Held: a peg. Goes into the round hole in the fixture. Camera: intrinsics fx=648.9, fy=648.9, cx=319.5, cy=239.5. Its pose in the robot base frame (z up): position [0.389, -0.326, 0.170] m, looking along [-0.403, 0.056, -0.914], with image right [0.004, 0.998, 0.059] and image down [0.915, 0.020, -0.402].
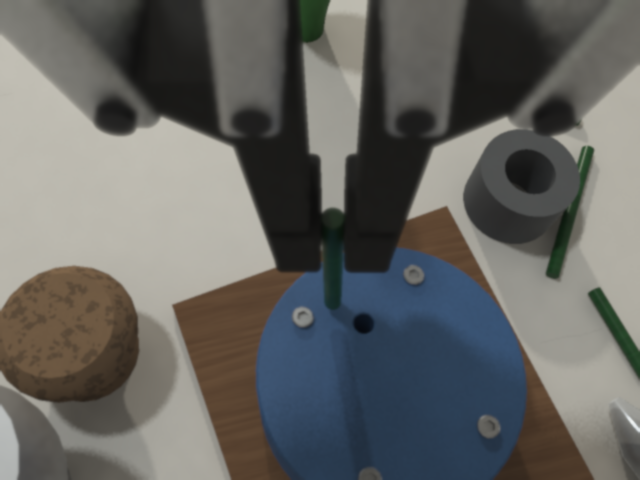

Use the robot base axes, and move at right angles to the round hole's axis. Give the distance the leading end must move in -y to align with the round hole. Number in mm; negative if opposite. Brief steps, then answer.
Move right ≈ 9.1 mm, along [0.32, 0.95, 0.00]
Move away from the camera ≈ -1.5 mm, along [-0.95, 0.32, 0.00]
y: 9.1 × 0.95 + -1.5 × 0.32 = 8.2 mm
=> -8.2
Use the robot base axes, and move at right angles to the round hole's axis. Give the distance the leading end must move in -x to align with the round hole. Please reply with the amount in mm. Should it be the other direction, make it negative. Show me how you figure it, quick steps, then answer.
Move right ≈ 9.1 mm, along [0.32, 0.95, 0.00]
Move away from the camera ≈ -1.5 mm, along [-0.95, 0.32, 0.00]
x: 9.1 × 0.32 + -1.5 × -0.95 = 4.3 mm
=> -4.3
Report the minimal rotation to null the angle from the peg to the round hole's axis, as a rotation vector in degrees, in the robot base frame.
[-4, -1, 0]
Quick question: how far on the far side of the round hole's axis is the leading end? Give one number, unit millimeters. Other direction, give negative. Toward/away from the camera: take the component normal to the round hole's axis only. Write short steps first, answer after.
Leading end at [332, 301], round hole at [363, 323]
Gap along the axis ≈ 3.8 mm
Pushed straight in, it lands at [331, 306]
Its miss has a component of 5.7 px away from the camera
Scale that way ≈ 3.76 px/mm
Offset = 5.7 / 3.76 = 1.5 mm
=> 1.5
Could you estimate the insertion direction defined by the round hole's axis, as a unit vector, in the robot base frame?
[0.00, 0.00, -1.00]
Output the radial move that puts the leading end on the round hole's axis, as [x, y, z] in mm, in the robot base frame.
[4.4, 8.1, 0.0]
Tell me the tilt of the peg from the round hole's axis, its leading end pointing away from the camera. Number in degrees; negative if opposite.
3
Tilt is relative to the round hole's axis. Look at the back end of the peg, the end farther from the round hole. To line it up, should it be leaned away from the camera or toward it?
Away
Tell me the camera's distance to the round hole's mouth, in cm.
16.6 cm
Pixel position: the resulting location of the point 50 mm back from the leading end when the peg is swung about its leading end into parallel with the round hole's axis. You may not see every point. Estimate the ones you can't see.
[354, 214]
